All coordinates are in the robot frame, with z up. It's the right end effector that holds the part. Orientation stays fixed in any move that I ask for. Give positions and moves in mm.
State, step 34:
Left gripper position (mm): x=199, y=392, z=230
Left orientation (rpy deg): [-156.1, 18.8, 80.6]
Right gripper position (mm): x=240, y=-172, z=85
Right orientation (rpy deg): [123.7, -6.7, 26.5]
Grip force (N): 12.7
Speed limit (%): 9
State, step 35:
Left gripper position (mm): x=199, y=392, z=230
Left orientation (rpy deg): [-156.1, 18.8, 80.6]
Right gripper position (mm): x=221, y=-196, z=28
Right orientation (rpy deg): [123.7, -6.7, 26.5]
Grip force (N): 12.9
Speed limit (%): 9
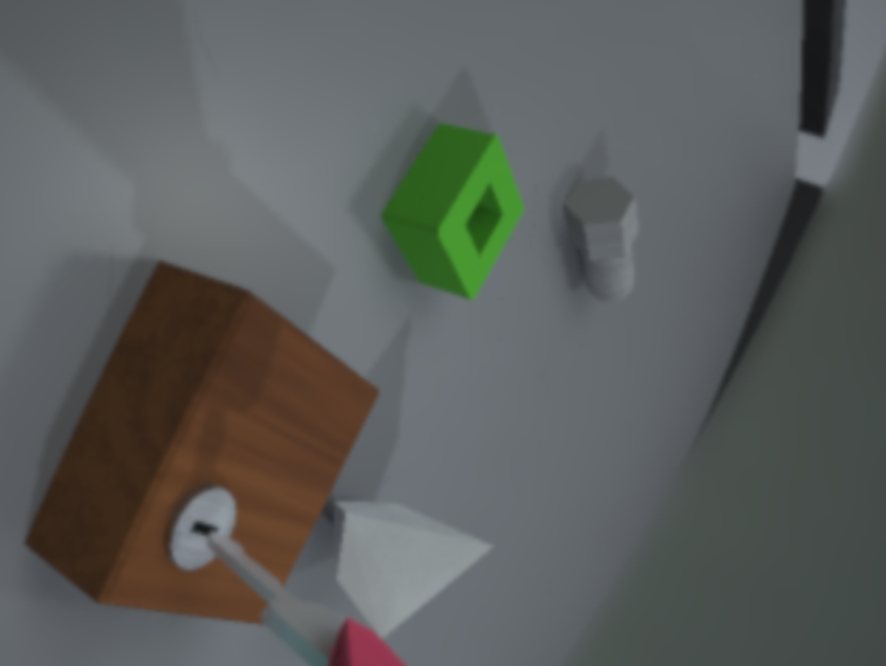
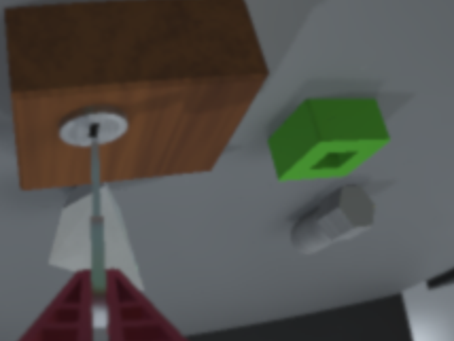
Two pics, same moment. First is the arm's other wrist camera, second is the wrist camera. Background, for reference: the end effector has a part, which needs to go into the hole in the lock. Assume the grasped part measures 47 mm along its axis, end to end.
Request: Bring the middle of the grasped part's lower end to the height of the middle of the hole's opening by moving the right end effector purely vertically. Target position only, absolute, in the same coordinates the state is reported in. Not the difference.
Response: x=221, y=-196, z=25

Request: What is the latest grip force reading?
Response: 12.9 N
